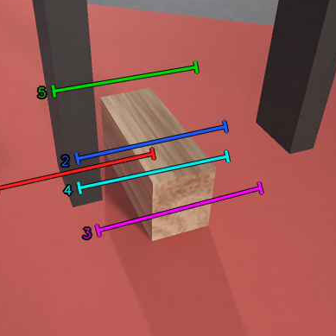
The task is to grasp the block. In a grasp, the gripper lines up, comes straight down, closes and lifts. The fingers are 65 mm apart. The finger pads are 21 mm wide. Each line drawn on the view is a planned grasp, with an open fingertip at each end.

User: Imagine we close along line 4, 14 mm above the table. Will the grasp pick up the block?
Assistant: Yes.
